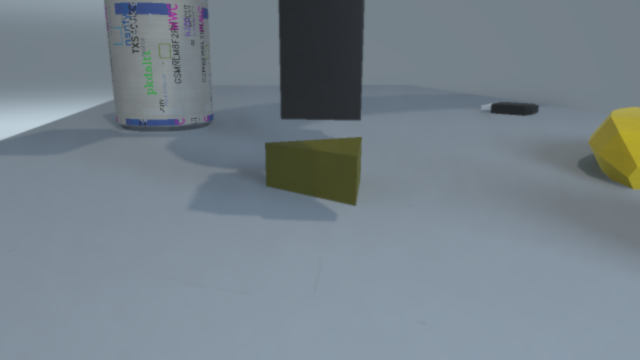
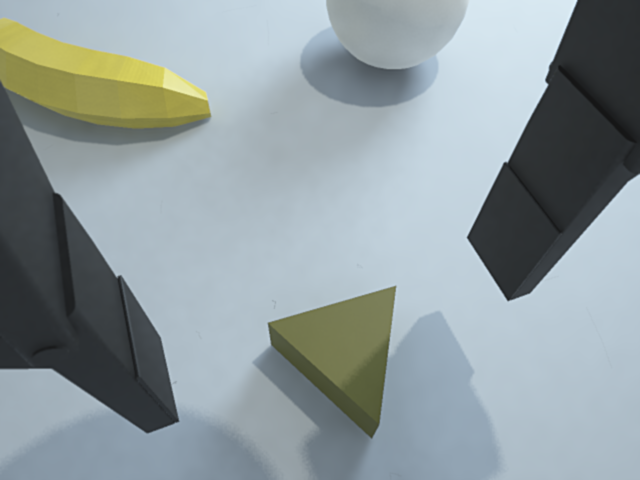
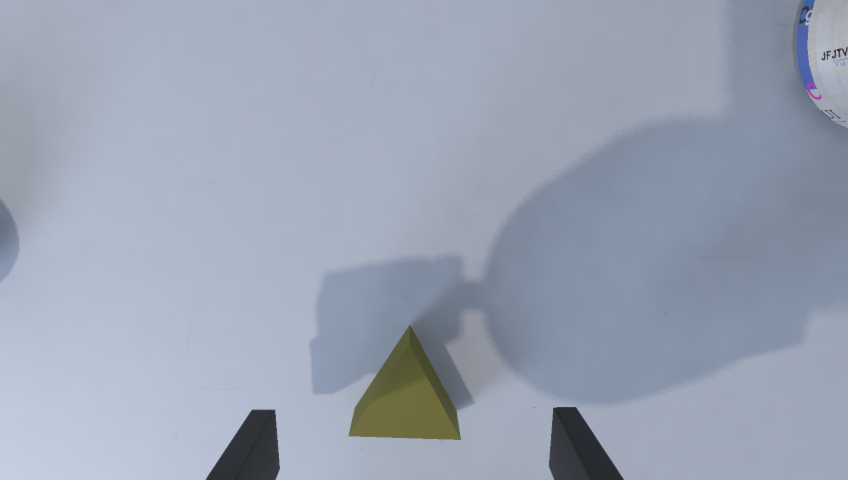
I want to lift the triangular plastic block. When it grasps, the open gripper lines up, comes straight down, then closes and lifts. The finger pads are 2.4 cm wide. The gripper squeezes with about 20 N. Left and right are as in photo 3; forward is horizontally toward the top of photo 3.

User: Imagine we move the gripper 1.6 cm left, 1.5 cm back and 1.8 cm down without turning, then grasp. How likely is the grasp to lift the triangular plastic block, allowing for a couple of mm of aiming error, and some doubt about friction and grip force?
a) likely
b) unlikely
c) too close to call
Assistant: c

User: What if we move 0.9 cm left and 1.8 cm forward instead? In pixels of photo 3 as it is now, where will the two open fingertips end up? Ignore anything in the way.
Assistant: (247, 392) and (528, 390)

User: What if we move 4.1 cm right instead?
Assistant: (397, 438) and (667, 435)
